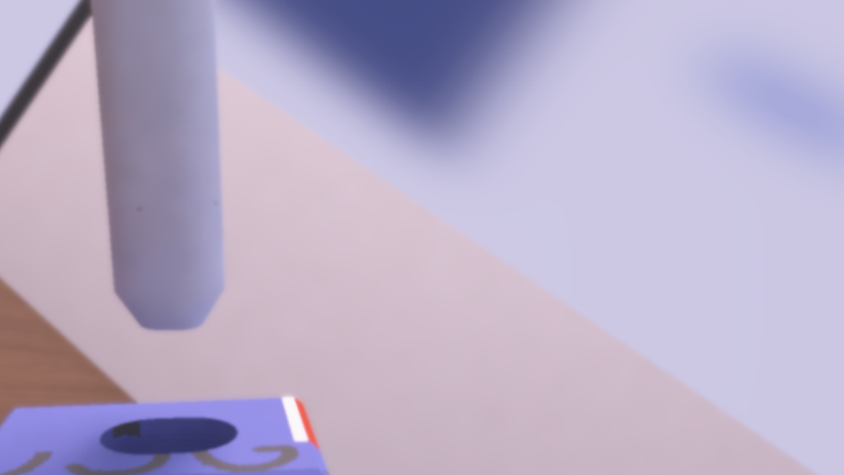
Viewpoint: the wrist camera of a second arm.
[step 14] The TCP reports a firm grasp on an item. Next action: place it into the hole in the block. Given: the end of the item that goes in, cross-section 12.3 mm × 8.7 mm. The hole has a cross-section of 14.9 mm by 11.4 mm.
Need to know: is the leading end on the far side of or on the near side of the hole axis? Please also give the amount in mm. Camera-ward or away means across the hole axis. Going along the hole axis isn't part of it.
far side, 5 mm
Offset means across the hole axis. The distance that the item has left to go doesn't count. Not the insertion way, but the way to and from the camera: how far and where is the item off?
5 mm too far from the camera
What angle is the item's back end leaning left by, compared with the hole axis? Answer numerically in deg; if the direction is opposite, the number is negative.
1
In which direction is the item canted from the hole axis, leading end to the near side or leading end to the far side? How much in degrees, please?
far side, 9°
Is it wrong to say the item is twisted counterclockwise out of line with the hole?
Yes
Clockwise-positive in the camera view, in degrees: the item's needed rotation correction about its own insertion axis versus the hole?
-8°
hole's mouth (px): [169, 434]
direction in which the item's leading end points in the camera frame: [0.02, 0.95, 0.32]
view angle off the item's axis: 68°
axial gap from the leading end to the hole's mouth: 11 mm
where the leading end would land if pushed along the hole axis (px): [175, 419]
